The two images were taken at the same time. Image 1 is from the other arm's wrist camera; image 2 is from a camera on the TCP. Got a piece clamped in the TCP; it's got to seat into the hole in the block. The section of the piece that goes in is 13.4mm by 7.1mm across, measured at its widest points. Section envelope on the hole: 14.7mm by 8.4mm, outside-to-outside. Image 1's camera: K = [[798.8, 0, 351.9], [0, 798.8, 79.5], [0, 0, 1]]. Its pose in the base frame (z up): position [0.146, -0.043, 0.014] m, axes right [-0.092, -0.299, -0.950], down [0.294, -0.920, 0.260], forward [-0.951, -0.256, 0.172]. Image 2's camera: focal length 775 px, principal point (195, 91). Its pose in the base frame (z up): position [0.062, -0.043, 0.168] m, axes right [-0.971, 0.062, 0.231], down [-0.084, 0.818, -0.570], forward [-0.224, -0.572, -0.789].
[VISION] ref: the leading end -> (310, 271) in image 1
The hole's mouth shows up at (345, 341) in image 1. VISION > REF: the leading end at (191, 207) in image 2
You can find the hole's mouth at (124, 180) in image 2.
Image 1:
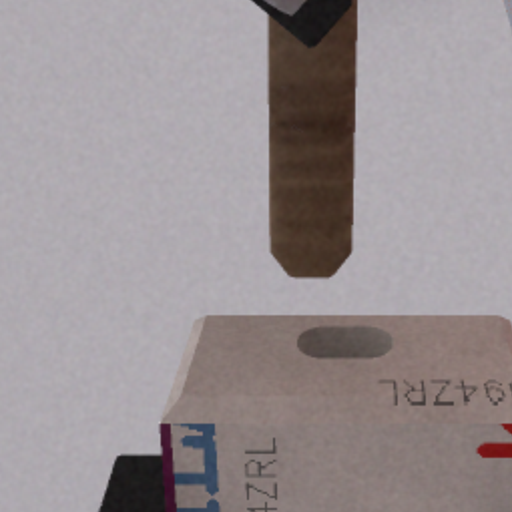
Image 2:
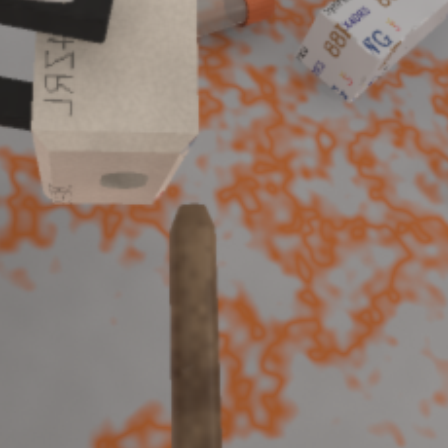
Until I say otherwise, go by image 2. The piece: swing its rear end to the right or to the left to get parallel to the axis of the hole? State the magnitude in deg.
0°
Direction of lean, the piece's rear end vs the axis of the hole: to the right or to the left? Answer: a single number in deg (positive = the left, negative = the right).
0
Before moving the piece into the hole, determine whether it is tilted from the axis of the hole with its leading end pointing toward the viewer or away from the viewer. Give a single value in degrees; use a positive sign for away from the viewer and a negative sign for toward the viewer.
-1
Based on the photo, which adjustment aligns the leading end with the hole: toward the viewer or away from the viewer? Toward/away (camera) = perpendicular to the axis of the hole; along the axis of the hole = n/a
away
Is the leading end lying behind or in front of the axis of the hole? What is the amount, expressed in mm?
in front, 4.5 mm
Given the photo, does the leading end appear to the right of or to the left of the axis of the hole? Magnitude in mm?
right, 11.8 mm
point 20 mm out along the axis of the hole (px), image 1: (344, 221)
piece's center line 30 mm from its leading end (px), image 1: (312, 96)
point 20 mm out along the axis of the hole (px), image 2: (122, 296)
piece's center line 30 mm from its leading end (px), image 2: (195, 393)
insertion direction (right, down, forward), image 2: [-0.02, -0.95, 0.31]
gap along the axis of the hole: 5.6 mm
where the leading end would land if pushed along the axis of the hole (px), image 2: (190, 175)
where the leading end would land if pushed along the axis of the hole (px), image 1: (311, 302)
